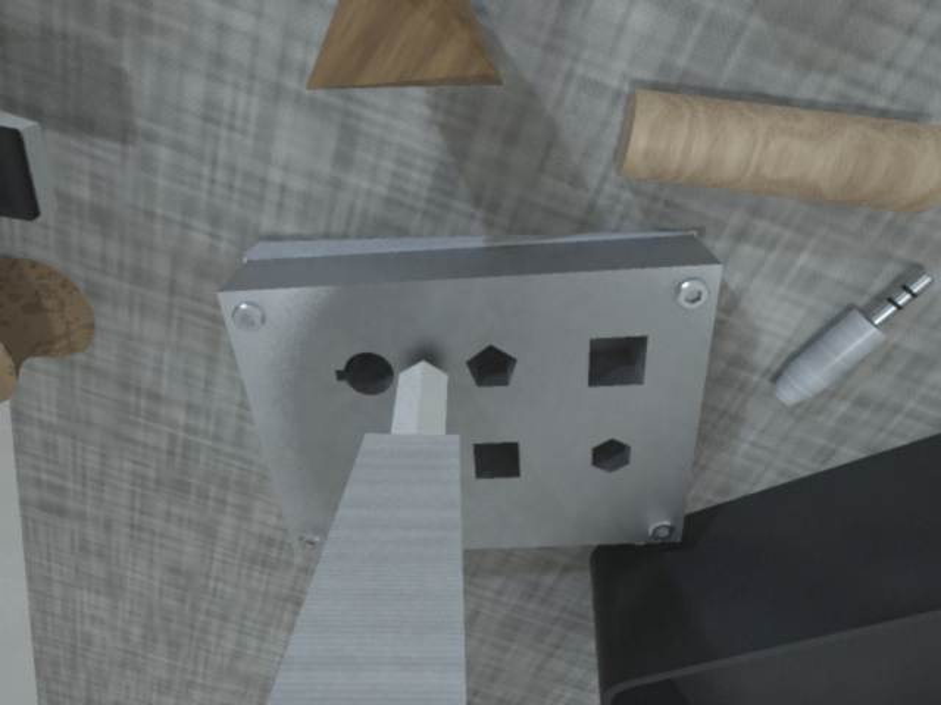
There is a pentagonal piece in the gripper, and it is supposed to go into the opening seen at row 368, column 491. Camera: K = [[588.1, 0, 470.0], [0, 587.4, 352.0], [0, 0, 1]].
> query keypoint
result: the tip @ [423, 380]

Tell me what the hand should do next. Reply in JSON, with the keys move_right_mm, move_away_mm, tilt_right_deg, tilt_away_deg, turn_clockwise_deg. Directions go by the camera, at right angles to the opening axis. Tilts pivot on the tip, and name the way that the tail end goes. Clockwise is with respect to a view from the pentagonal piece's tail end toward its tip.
{"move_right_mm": 14.1, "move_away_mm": -1.8, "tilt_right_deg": -2, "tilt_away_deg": -8, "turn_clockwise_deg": -5}
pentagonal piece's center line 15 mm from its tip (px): [419, 431]
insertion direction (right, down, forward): [0.01, -0.49, 0.87]
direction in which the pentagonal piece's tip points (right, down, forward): [-0.01, -0.60, 0.80]
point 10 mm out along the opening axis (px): [492, 394]
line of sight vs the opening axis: 31°
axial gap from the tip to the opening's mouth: 3.6 mm
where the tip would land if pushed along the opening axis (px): [425, 371]
